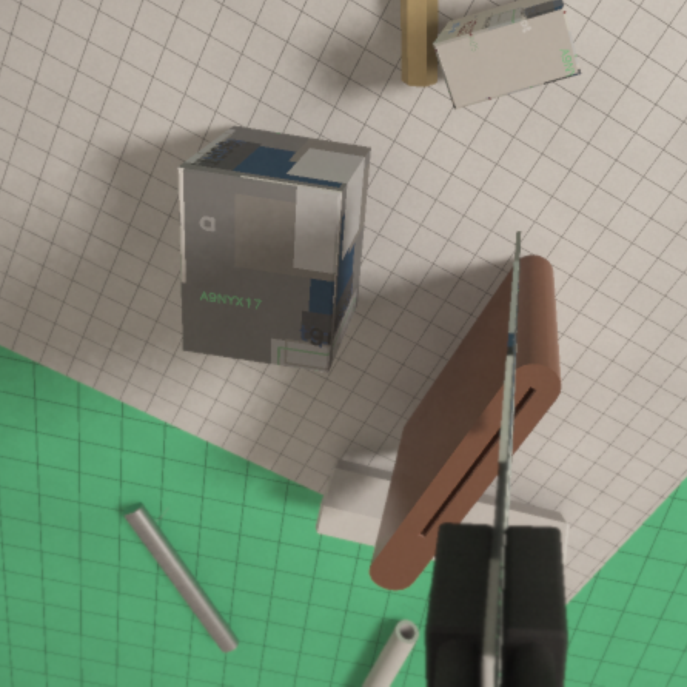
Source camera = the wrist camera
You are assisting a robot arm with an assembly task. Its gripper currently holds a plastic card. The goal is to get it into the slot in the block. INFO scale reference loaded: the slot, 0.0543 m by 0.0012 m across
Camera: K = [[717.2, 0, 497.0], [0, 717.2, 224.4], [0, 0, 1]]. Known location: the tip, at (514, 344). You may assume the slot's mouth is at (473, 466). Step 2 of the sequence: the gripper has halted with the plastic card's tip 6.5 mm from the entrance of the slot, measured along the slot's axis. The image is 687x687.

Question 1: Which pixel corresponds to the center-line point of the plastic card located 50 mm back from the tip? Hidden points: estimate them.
(502, 538)

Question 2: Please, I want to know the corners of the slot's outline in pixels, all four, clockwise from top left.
(527, 391), (532, 393), (425, 534), (421, 532)

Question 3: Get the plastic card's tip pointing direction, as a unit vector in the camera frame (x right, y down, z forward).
[0.06, -0.43, 0.90]

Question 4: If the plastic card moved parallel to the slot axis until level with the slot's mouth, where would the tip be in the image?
(515, 328)

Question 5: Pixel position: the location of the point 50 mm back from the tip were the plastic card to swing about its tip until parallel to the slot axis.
(508, 531)

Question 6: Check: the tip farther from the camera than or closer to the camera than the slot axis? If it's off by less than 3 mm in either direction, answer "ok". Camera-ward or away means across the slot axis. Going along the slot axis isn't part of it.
Closer

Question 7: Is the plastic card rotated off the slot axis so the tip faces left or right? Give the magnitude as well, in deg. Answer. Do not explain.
Right, 1 degree

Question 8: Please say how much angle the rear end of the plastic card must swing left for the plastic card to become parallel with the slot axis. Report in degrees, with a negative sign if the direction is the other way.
-1

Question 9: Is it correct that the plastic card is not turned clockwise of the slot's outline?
Yes

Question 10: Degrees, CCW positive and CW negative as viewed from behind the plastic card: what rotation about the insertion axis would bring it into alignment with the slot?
-29°

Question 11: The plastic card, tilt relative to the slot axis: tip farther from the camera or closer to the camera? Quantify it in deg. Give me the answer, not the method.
Closer, 2 degrees

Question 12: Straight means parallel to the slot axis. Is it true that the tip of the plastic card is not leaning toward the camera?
No

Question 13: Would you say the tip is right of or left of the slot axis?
Right

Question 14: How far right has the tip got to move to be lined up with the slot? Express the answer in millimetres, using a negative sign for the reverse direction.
-7.2

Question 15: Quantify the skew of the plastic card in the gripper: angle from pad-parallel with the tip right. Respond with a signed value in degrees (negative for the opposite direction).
2
